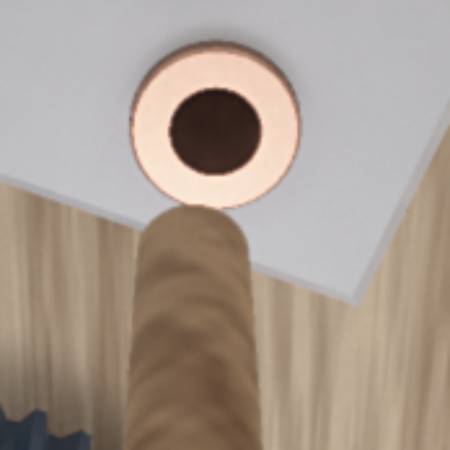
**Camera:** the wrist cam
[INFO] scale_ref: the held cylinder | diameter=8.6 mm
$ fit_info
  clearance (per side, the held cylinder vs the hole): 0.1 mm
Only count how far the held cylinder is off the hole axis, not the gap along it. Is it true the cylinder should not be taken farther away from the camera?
No
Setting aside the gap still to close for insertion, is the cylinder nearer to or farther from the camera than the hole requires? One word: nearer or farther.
nearer
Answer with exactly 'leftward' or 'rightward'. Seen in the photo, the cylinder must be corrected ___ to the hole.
rightward
